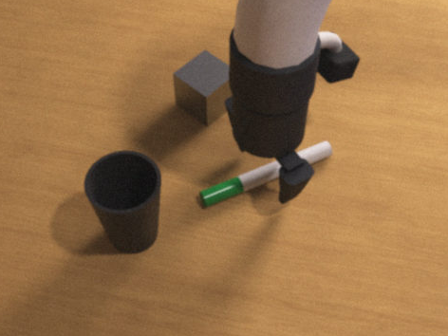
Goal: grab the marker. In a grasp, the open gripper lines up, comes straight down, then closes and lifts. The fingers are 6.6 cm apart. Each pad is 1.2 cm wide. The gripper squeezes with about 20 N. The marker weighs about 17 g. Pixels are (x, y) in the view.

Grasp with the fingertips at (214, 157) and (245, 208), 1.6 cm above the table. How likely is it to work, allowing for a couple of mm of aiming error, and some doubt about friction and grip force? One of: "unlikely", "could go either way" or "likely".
unlikely
